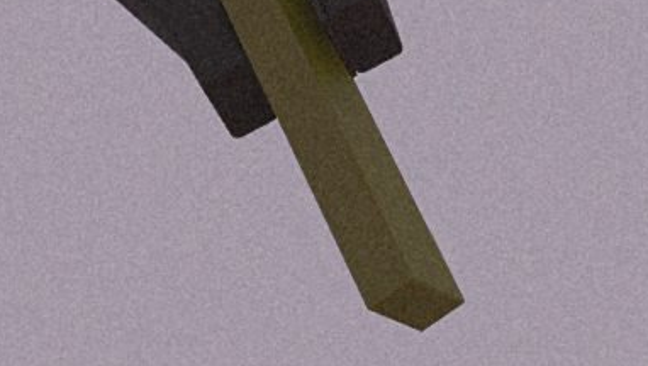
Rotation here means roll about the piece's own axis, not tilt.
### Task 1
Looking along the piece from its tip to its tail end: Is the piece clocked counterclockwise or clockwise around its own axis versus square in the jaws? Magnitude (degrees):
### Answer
counterclockwise, 17°
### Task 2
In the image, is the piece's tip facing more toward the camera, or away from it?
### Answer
toward
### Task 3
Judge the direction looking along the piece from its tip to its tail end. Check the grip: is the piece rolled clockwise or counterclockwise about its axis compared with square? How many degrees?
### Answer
counterclockwise, 17°
